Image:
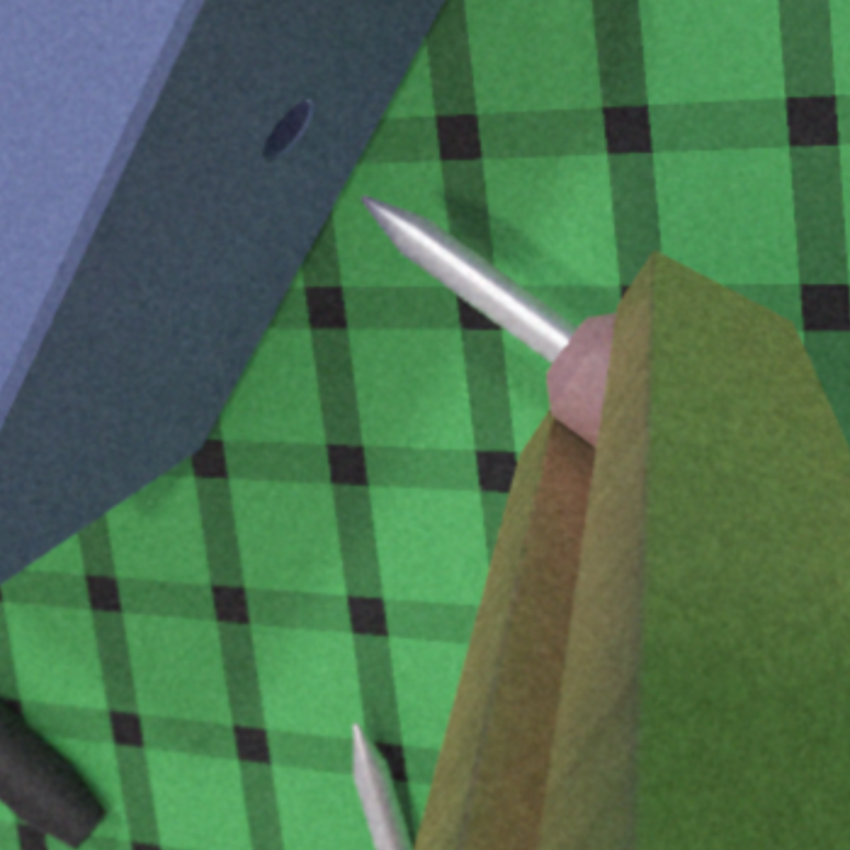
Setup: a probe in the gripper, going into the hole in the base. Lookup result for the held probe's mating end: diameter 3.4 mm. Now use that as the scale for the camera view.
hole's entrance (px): (288, 131)
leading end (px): (362, 197)
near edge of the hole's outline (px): (278, 123)
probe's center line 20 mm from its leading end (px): (565, 346)
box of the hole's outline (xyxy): [265, 102, 311, 159]
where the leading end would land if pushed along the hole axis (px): (284, 140)
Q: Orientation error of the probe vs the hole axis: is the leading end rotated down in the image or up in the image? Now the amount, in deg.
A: 0°
